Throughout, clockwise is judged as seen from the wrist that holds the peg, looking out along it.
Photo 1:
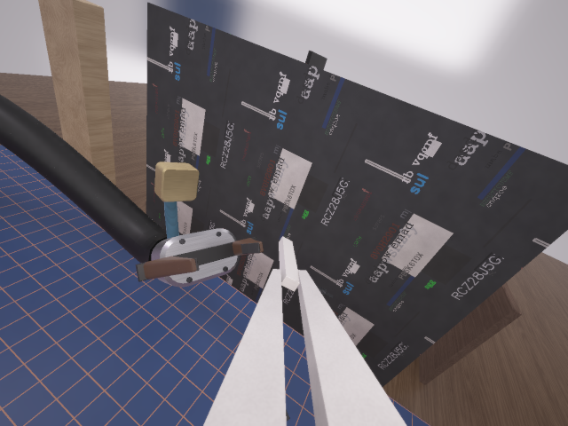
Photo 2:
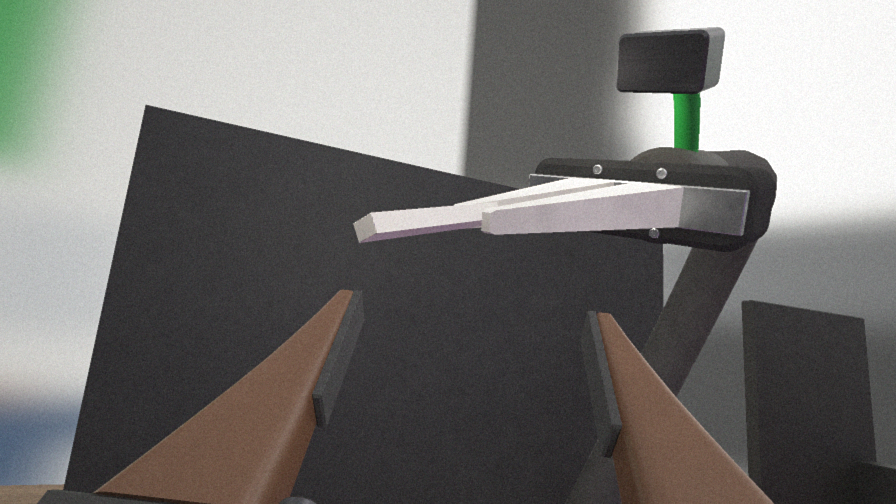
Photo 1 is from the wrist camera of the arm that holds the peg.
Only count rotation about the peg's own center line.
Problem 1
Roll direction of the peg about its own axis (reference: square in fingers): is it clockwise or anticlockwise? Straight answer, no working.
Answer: clockwise
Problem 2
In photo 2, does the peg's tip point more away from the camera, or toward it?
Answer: toward
